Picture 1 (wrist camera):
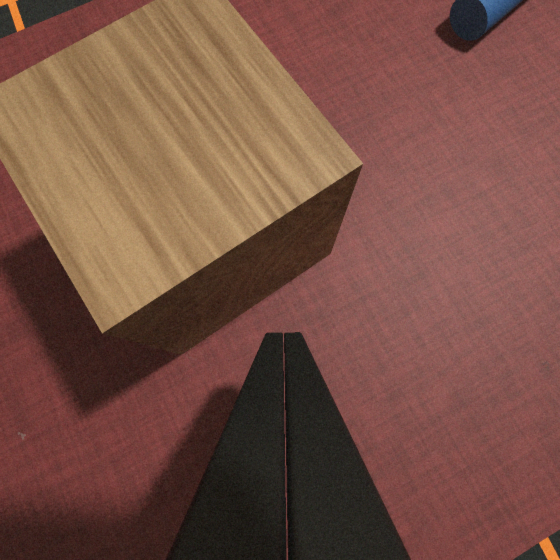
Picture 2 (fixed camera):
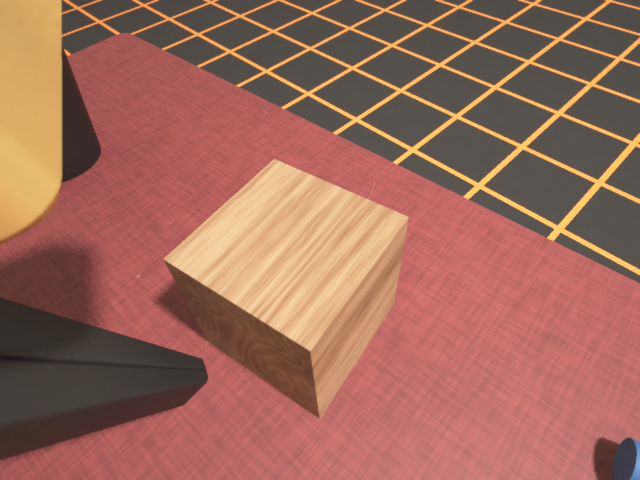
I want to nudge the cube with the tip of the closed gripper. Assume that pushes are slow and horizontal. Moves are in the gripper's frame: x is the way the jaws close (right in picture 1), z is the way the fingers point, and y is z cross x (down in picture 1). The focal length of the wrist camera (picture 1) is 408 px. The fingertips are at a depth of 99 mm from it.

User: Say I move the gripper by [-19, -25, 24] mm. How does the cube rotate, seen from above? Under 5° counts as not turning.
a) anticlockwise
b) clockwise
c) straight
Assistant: c

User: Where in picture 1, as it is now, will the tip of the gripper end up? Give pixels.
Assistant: [209, 220]

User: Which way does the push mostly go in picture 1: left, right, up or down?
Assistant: up

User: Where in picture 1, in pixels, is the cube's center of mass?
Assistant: [191, 195]

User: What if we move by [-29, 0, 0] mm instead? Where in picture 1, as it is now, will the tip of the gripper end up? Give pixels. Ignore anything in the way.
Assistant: [165, 354]

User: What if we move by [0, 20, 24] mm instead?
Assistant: [283, 352]

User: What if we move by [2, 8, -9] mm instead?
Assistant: [294, 403]
